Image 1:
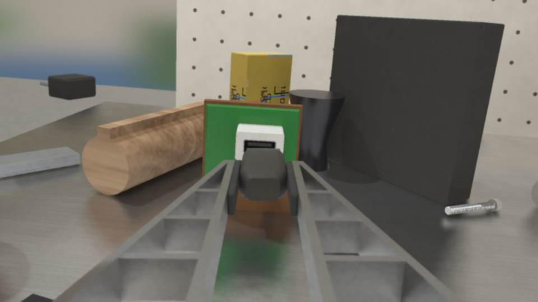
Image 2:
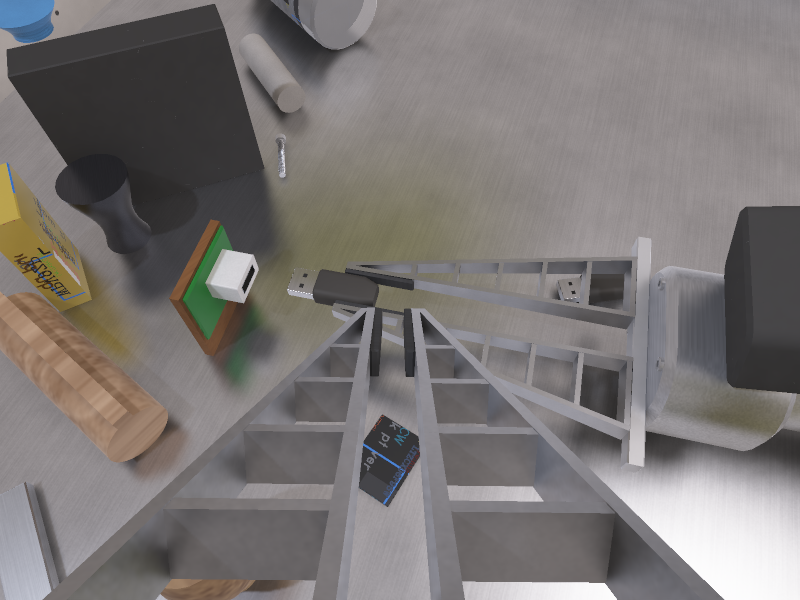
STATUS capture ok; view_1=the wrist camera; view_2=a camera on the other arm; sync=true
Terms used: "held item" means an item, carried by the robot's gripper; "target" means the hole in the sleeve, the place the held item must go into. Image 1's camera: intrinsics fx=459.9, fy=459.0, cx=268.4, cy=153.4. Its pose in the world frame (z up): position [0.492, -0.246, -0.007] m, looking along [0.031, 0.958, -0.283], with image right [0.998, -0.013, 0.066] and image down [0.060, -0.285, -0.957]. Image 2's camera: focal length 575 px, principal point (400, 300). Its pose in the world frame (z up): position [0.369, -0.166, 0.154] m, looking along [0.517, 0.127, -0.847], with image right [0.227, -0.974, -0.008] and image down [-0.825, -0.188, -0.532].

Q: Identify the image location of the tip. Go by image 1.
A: (263, 154)
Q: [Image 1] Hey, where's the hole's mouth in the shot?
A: (259, 147)
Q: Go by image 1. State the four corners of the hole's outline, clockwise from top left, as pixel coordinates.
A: (244, 139), (275, 141), (274, 154), (243, 152)
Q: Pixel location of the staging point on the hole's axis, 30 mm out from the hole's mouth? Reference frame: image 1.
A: (258, 170)
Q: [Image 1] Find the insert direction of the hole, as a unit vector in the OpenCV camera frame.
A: [-0.01, -0.28, 0.96]
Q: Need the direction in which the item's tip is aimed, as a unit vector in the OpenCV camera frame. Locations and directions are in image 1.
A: [-0.01, -0.26, 0.96]
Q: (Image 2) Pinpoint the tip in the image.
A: (292, 280)
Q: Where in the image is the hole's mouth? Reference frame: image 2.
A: (248, 279)
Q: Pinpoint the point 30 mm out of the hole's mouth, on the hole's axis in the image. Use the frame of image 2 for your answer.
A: (312, 291)
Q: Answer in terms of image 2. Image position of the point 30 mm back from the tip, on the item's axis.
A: (357, 293)
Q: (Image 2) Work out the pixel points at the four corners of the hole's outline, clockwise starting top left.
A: (252, 264), (254, 270), (244, 293), (241, 287)
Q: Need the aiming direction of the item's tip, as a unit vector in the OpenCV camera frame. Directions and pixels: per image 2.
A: [-0.97, -0.18, 0.15]
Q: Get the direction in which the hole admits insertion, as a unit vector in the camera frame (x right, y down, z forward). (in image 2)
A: [-0.97, -0.19, 0.13]
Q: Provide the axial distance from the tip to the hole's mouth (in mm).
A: 21 mm
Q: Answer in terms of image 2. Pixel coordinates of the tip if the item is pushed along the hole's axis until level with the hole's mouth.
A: (247, 272)
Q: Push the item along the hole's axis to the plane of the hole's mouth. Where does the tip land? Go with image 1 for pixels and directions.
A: (263, 139)
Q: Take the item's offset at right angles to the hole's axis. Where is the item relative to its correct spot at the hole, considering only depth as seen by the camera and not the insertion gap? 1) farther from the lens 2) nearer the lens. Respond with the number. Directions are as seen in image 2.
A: 2
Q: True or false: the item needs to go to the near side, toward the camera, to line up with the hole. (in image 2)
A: False
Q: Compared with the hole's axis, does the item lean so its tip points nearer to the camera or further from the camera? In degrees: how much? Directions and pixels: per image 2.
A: Further, 1°
